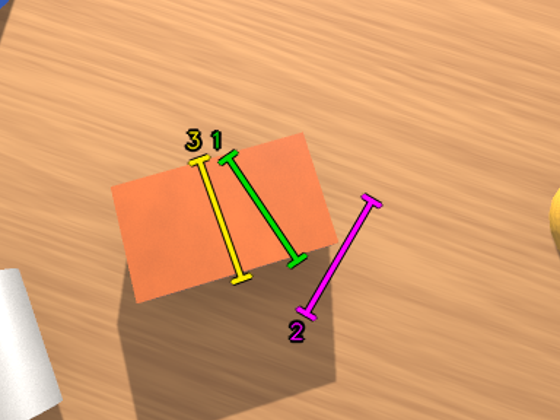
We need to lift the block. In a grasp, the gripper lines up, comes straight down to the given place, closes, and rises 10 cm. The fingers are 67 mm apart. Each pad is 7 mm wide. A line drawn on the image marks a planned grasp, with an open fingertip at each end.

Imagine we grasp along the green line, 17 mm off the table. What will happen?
It's held firmly, and lifts cleanly.
